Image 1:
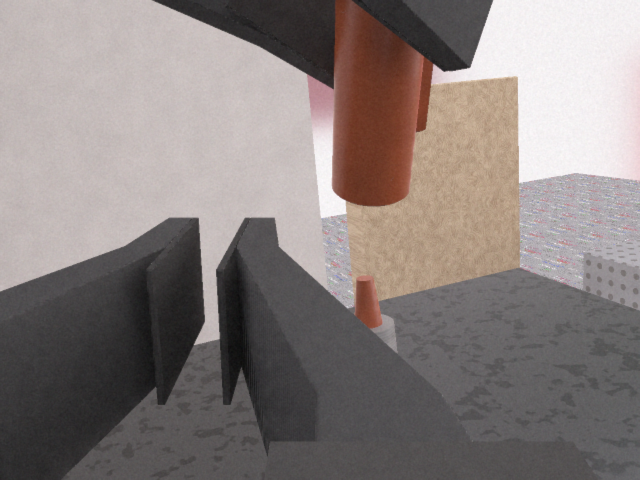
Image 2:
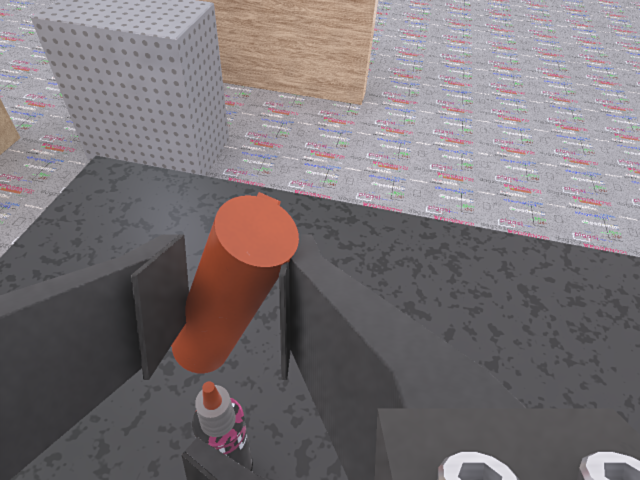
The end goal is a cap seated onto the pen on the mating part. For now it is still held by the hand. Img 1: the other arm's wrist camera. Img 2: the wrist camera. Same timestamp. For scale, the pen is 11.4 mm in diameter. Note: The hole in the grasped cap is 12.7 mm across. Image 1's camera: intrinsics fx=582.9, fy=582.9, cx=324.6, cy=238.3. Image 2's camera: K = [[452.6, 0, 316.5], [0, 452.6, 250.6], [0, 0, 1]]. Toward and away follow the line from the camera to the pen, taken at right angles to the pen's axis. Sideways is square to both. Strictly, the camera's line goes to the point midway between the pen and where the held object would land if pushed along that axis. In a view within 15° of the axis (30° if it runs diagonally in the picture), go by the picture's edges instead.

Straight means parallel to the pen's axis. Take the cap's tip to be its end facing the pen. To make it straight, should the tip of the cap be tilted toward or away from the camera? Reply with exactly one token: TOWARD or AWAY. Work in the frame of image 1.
TOWARD

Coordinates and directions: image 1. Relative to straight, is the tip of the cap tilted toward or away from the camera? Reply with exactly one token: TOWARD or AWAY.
AWAY

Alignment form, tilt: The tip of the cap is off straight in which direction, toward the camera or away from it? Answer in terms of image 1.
The tip is off straight by 19° away from the camera.

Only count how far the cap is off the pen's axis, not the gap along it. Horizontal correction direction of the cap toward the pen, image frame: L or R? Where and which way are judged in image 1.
L

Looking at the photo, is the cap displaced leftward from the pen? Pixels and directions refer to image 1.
No

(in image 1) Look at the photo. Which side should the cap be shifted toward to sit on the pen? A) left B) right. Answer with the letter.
A

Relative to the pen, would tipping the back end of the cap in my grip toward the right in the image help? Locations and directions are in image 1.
No

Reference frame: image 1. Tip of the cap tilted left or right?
Left

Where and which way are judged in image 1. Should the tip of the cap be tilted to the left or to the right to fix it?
The tip should be tilted to the right.

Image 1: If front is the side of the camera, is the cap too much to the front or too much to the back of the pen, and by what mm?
Too much to the back, 2.1 mm.

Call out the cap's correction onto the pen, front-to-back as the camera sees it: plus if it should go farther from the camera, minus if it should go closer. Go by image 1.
-2.1 mm
